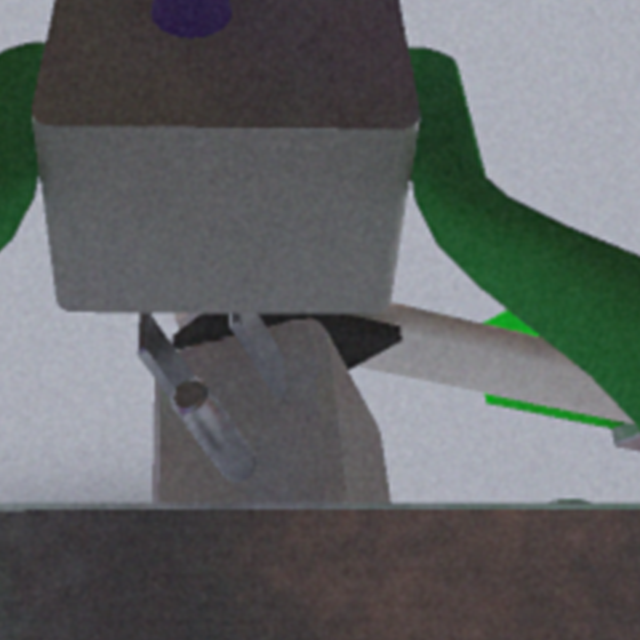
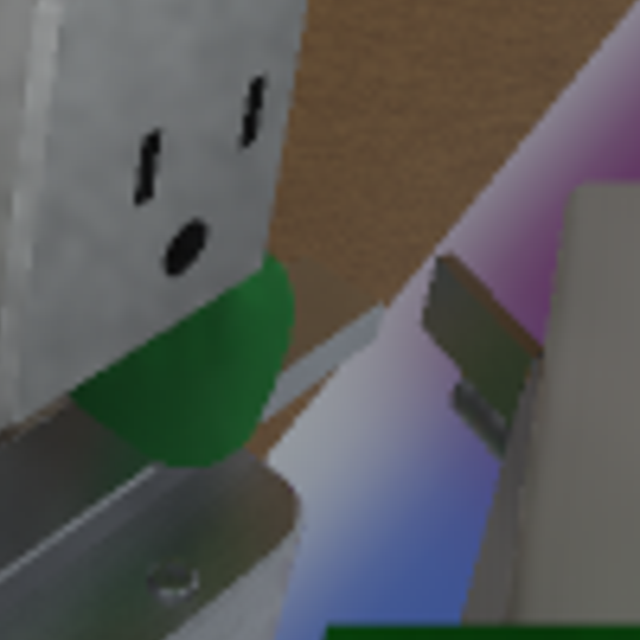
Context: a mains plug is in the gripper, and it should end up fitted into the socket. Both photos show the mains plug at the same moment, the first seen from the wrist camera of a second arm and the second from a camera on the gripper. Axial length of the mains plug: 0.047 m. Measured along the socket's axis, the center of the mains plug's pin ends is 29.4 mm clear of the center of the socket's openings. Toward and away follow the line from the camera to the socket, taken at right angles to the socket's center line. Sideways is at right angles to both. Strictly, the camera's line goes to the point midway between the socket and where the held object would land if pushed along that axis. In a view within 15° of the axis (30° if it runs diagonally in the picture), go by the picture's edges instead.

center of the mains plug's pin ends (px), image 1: (187,351)
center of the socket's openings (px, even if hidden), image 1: (193,202)
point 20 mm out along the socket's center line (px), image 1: (195,319)
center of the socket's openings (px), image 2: (194,190)
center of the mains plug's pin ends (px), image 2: (488,324)
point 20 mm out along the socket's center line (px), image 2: (381,298)
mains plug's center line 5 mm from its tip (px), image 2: (523,362)
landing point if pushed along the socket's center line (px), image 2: (205,164)
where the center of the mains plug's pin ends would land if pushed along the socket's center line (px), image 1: (184,186)
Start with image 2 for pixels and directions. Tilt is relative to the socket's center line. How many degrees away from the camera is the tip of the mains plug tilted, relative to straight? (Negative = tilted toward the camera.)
17°
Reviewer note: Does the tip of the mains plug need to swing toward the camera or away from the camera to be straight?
The tip needs to swing 17° toward the camera.
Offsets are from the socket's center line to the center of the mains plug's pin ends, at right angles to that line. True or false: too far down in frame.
False
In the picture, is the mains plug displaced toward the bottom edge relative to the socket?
No
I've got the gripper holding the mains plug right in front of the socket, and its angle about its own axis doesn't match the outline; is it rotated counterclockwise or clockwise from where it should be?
It's rotated 2° clockwise from where it should be.
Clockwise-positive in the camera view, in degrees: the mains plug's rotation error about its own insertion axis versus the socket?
2°
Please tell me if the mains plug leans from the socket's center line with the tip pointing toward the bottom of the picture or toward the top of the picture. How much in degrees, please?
14° up
